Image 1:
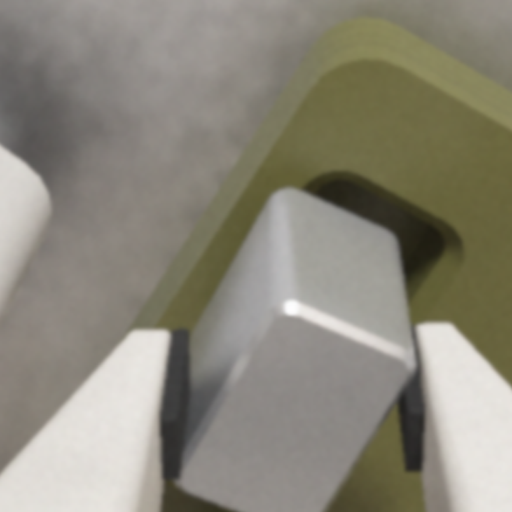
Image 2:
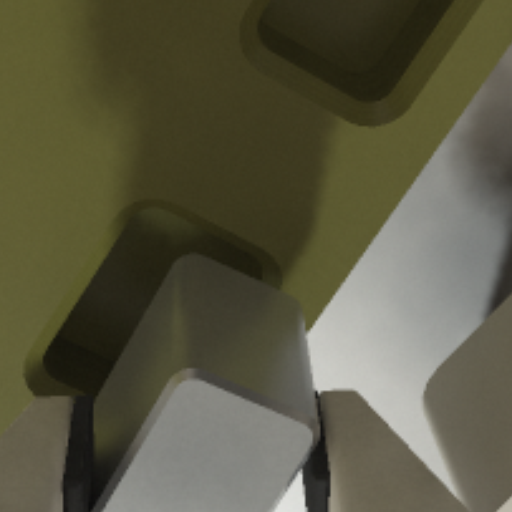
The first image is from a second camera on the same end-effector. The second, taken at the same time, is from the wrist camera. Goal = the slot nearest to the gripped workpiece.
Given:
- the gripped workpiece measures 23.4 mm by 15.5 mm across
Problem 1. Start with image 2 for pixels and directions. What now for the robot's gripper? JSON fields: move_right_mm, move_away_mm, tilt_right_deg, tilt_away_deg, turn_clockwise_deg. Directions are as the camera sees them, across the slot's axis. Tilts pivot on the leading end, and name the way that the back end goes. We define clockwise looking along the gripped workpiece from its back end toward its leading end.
{"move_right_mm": -4.8, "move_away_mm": -2.4, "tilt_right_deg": 2, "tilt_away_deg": 1, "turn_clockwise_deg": 3}

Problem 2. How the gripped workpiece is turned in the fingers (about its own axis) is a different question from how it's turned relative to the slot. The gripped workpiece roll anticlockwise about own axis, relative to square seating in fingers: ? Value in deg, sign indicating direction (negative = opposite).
-27.6

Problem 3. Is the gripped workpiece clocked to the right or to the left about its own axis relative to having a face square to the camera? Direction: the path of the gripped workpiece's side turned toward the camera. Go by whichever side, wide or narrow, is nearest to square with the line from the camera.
Right
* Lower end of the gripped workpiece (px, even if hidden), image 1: (293, 291)
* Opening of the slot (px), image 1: (337, 295)
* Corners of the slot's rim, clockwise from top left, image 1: (330, 177), (456, 246), (342, 405), (218, 343)
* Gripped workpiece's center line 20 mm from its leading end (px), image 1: (293, 398)
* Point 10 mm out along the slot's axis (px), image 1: (337, 343)
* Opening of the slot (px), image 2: (152, 326)
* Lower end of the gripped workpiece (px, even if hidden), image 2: (197, 357)
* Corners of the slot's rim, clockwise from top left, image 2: (142, 206), (274, 273), (161, 438), (31, 379)
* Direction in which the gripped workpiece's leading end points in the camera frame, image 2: [-0.10, -0.37, 0.92]
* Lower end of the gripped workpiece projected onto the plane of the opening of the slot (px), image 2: (196, 343)
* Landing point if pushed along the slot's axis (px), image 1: (294, 278)
